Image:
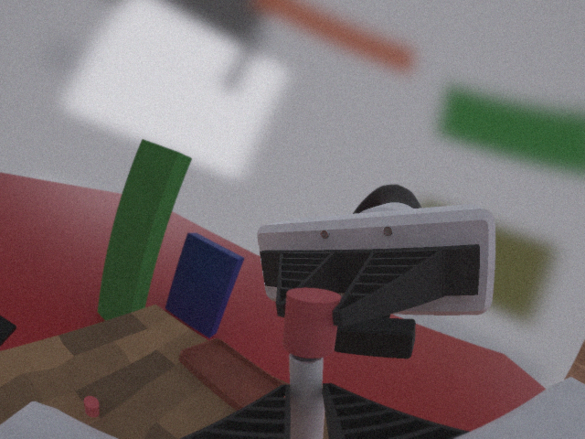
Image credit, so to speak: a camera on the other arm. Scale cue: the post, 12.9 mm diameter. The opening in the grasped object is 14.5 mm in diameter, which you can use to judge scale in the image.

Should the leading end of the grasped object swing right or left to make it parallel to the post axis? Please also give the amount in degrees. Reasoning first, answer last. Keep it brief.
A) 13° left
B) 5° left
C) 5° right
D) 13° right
Leading end at [308, 346]
20 mm back along its center line: [313, 295]
If it were straight, that would be at [308, 295]
The difference has a component of 5.4 px right
At about 2.88 px/mm, that's 5.4 / 2.88 = 1.9 mm
Its rear end leans asin(1.9 / 20) = 5° that way, so its leading end points left
Answer: C
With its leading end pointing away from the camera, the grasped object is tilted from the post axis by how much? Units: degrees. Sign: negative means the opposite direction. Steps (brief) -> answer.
Leading end at [308, 346]
20 mm back along its center line: [313, 295]
If it were straight, that would be at [308, 295]
The difference has a component of 0.0 px toward the camera
At about 0.76 px/mm, that's 0.0 / 0.76 = 0.0 mm
Its rear end leans asin(0.0 / 20) = 0° that way
Answer: 0
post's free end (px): [306, 355]
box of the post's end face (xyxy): [289, 347, 323, 363]
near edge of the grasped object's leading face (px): [308, 358]
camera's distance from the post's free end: 10.0 cm
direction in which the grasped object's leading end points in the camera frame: [-0.08, 1.00, -0.02]
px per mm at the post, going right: 2.7
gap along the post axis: 4.5 mm
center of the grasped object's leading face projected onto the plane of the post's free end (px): [308, 356]
